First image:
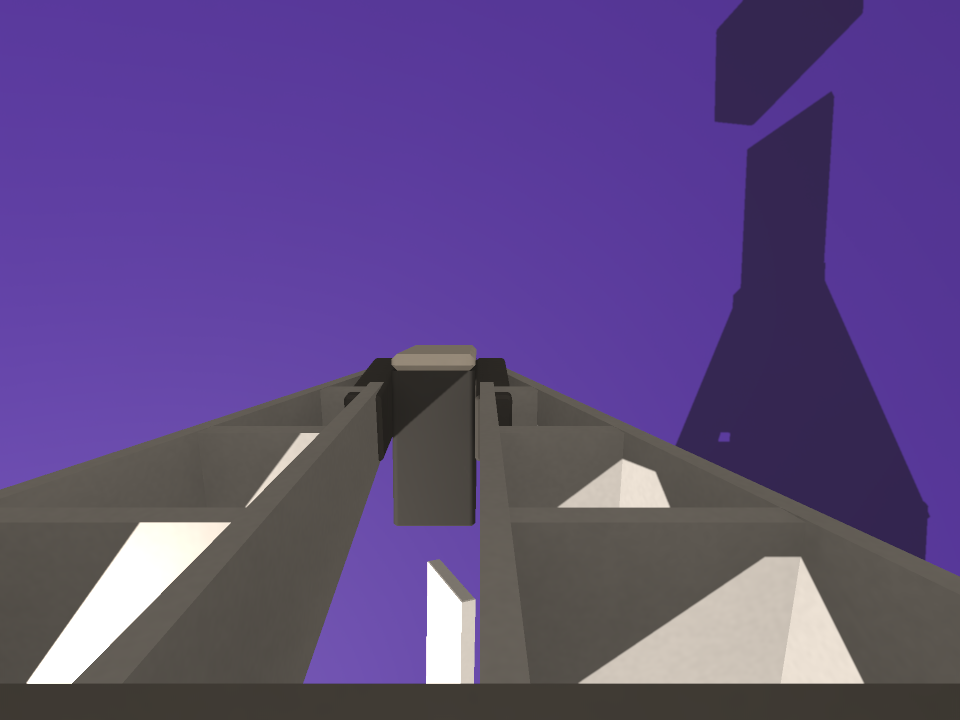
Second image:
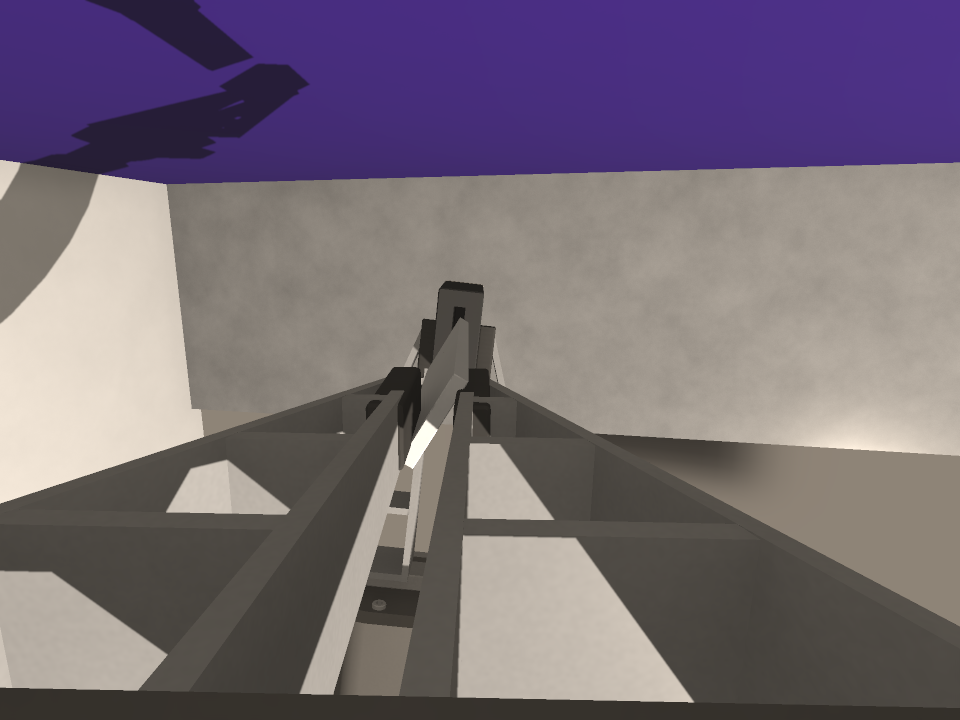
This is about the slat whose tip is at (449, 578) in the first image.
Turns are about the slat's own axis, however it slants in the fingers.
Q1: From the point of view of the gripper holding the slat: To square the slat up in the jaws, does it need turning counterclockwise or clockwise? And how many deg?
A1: Counterclockwise, 31°
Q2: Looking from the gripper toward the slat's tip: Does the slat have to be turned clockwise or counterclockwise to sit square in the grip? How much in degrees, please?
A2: Counterclockwise, 31°
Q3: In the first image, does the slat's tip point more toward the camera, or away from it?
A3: Toward
